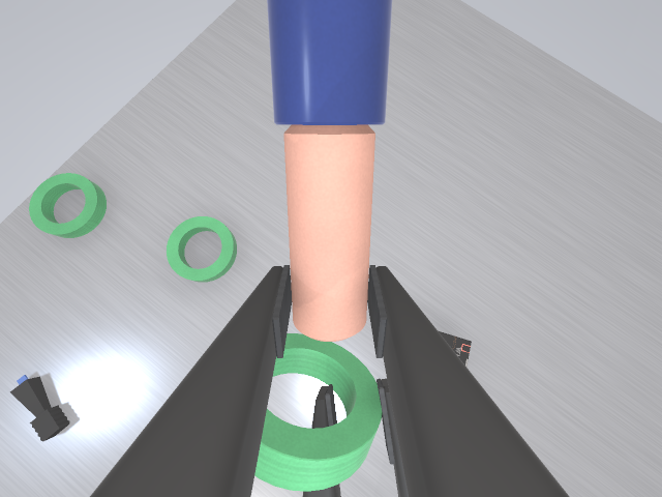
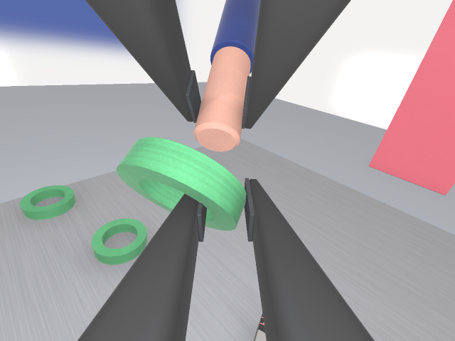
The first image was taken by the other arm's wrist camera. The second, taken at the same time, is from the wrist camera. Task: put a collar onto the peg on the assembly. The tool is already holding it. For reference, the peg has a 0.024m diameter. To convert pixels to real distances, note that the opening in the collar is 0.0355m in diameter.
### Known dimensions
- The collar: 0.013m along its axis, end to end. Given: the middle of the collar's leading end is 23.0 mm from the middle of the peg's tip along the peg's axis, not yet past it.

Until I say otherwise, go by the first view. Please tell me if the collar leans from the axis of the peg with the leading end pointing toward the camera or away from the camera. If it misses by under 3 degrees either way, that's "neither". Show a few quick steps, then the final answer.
Leading end at (307, 382)
10 mm back along its center line: (301, 404)
If it were straight, that would be at (307, 404)
The difference has a component of 0.1 px toward the camera
At about 2.3 px/mm, that's 0.1 / 2.3 = 0.0 mm
Its back end leans asin(0.0 / 10) = 0° that way
Final answer: neither
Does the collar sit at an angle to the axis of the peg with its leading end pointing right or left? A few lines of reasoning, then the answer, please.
Leading end at (307, 382)
10 mm back along its center line: (301, 404)
If it were straight, that would be at (307, 404)
The difference has a component of 6.7 px left
At about 2.79 px/mm, that's 6.7 / 2.79 = 2.4 mm
Its back end leans asin(2.4 / 10) = 14° that way, so its leading end points right
Final answer: Right
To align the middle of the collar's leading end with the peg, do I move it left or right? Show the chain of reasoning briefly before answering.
Leading end at (307, 382), peg at (329, 322)
Gap along the axis ≈ 23.0 mm
Pushed straight on, it lands at (305, 326)
Its miss has a component of 24.6 px left
Scale that way ≈ 3.07 px/mm
Offset = 24.6 / 3.07 = 8.0 mm
Final answer: Right
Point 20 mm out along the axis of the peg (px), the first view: (329, 370)
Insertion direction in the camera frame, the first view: [0.00, -0.93, -0.36]
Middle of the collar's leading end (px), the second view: (190, 177)
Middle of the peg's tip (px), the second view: (216, 140)
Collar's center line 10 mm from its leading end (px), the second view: (179, 196)
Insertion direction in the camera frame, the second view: [0.15, -0.88, 0.46]
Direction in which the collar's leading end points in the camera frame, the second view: [0.38, -0.81, 0.44]
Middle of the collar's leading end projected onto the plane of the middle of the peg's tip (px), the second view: (200, 136)
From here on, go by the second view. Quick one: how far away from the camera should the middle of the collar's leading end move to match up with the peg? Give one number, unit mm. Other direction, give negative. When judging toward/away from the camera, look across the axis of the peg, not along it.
0.8
